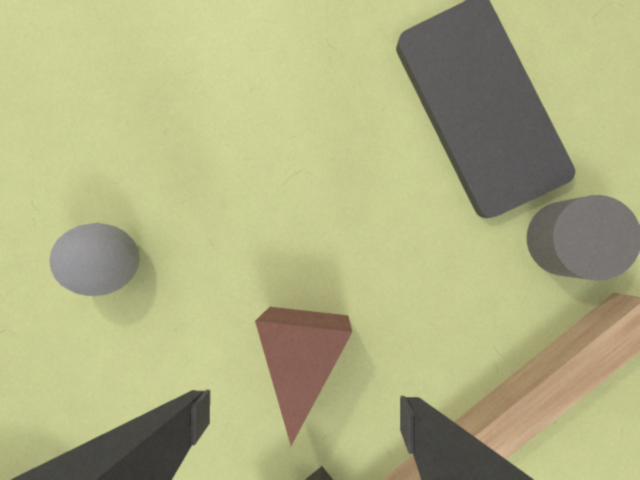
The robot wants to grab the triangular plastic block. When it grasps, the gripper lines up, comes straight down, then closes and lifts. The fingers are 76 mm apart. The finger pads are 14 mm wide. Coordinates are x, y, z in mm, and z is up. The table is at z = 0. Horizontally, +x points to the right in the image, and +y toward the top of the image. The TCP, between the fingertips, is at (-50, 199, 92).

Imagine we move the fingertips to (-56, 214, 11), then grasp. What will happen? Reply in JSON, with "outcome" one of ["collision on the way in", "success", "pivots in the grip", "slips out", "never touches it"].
{"outcome": "success"}

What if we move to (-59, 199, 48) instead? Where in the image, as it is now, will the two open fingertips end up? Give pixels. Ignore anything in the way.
(224, 364) and (364, 368)

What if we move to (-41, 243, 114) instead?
(209, 308) and (439, 313)

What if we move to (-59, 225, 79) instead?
(200, 332) and (370, 336)

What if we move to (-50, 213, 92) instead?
(210, 371) and (399, 377)

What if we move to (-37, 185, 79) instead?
(249, 424) and (422, 430)

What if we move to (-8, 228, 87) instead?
(314, 331) and (499, 336)

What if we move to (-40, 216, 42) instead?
(261, 331) and (396, 334)

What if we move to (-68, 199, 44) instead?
(211, 362) and (347, 365)
